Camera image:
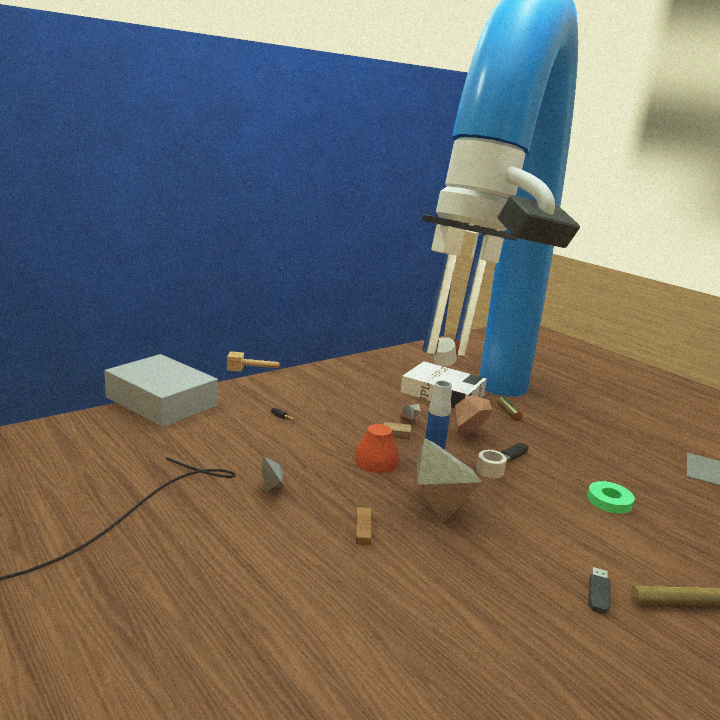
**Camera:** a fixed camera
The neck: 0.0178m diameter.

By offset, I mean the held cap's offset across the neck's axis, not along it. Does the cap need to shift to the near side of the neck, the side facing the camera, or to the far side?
far

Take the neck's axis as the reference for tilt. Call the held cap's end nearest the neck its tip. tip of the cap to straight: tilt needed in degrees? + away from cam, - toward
-24°

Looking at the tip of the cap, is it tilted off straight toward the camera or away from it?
Away

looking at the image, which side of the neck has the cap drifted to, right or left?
left

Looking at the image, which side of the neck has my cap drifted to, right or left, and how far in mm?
Left, 1.7 mm

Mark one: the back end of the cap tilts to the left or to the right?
left

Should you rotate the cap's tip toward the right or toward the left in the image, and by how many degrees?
Toward the left, 11°

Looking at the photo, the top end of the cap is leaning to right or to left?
left
